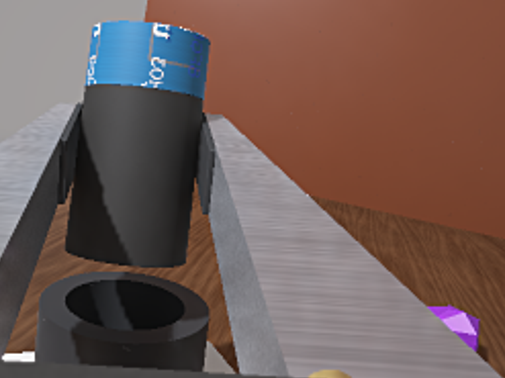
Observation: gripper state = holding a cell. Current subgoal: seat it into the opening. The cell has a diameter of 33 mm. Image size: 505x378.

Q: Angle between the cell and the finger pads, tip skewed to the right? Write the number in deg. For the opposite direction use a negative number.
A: -3
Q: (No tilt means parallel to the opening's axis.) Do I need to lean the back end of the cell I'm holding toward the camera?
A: Yes.
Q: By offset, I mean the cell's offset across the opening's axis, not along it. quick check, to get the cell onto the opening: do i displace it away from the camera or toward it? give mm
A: away from the camera, 4.1 mm
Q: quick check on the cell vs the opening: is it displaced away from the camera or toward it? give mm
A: toward the camera, 4.1 mm
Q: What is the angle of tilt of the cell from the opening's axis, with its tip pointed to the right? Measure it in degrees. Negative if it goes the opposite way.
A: -1
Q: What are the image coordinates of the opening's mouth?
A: (125, 302)
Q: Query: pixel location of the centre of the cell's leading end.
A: (125, 256)
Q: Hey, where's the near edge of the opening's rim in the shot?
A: (123, 329)
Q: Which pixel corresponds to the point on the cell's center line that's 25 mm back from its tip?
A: (136, 164)
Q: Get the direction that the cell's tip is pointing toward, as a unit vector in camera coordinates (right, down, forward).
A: [-0.12, 0.99, -0.08]
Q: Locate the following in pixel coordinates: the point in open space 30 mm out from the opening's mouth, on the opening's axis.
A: (135, 197)
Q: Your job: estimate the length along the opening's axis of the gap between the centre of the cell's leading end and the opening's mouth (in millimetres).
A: 14.8
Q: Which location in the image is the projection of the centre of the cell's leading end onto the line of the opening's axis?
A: (130, 251)
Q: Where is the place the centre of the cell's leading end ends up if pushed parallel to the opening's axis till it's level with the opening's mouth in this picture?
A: (120, 308)
